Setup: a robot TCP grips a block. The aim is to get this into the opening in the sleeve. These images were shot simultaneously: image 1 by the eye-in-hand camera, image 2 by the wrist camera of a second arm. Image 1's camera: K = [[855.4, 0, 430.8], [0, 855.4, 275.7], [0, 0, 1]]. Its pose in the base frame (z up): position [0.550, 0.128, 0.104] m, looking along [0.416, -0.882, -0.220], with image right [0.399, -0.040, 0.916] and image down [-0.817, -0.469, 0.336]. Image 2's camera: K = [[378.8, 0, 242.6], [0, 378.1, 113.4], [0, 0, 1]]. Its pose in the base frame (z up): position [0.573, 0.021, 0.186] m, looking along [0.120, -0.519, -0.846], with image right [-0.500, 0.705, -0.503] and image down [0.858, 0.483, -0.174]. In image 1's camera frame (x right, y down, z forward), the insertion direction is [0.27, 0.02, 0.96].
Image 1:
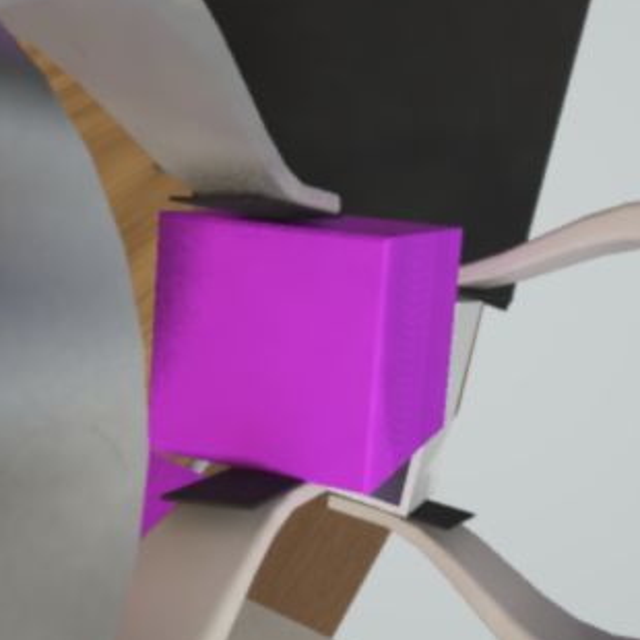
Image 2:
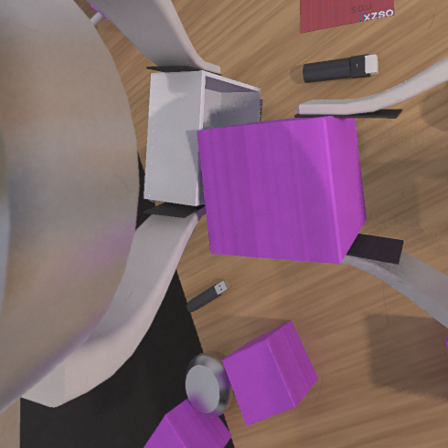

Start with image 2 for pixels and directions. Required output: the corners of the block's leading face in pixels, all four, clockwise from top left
x=196, y=132, x=249, y=124, x=260, y=216, x=210, y=250
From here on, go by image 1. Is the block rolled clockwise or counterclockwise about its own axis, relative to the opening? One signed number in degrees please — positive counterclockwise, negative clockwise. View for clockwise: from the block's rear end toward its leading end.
7
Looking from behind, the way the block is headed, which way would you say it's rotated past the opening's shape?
Counterclockwise.
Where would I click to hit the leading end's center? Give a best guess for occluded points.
x=360, y=315
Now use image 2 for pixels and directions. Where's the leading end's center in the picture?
x=232, y=179
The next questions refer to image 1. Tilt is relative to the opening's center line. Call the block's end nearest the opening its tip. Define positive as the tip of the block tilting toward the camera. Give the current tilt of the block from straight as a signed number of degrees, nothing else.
3
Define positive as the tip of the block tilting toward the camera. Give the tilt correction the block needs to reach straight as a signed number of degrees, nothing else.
-3
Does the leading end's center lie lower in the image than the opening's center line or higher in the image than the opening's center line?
Higher
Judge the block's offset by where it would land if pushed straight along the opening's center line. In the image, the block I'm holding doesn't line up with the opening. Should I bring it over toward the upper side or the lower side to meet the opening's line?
lower
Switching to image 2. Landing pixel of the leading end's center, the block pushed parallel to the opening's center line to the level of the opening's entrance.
x=226, y=179
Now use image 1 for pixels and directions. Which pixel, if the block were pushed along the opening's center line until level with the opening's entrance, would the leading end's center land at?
x=364, y=314
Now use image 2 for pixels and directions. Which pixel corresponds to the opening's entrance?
x=233, y=138
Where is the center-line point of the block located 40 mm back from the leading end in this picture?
x=325, y=177
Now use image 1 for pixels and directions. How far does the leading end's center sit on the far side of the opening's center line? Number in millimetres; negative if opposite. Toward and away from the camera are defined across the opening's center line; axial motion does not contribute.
-11.1
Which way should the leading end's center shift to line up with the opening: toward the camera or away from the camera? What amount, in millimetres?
Away, 11.1 mm
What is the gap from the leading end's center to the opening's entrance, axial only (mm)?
2.8 mm
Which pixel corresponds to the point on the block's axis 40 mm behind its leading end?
x=281, y=342
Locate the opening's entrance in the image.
x=331, y=380
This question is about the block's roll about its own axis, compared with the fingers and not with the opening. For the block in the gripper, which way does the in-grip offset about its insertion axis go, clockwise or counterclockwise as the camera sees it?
clockwise
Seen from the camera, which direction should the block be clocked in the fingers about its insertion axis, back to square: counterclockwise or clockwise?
counterclockwise
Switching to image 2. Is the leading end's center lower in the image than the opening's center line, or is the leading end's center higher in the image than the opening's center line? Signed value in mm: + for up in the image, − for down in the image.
-17.5
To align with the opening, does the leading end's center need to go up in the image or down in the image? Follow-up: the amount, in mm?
Up, 17.5 mm
